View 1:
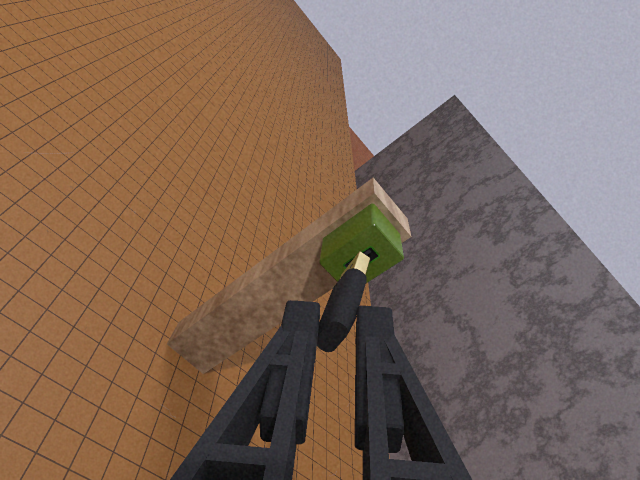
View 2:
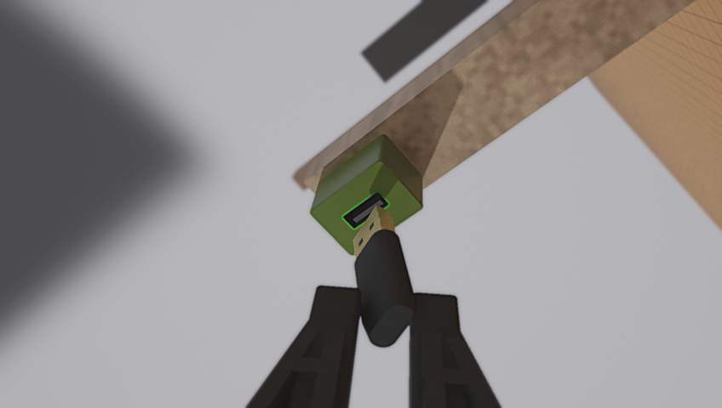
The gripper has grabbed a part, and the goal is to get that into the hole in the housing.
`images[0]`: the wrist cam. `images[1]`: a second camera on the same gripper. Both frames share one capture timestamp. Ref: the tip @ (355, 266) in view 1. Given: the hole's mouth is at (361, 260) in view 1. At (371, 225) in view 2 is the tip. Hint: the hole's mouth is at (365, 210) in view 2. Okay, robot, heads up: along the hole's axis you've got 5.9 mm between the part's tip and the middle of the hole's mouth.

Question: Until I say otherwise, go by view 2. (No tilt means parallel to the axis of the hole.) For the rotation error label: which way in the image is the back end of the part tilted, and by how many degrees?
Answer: Right, 9°
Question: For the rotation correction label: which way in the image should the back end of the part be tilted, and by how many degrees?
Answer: Left, 9°
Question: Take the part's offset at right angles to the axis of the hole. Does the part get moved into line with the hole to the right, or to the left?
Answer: left
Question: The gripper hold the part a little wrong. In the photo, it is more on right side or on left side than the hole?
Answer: Right side
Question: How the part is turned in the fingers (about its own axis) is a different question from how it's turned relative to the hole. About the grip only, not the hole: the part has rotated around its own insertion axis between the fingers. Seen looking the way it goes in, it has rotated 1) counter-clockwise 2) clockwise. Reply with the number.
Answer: 2
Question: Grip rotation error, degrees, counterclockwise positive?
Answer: -29°
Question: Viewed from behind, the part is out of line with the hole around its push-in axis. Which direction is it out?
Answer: Counterclockwise
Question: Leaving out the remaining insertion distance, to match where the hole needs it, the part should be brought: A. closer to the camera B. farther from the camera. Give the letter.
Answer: A
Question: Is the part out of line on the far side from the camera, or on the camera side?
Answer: On the far side from the camera, 0.9 mm.
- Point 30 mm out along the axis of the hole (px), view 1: (361, 311)
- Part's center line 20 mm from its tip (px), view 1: (344, 298)
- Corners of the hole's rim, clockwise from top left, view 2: (342, 216), (377, 191), (389, 204), (354, 228)
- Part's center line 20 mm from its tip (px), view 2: (380, 271)
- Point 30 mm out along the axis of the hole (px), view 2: (356, 275)
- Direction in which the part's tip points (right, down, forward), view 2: [-0.09, -0.49, 0.87]
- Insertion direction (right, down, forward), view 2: [0.08, -0.48, 0.88]
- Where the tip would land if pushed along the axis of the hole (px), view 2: (372, 214)
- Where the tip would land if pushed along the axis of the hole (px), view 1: (355, 257)
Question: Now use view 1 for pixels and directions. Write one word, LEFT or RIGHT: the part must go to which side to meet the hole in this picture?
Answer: RIGHT
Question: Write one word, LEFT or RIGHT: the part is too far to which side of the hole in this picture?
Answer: LEFT
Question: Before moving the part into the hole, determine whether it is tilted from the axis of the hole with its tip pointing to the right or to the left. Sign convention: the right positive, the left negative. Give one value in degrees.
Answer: 9
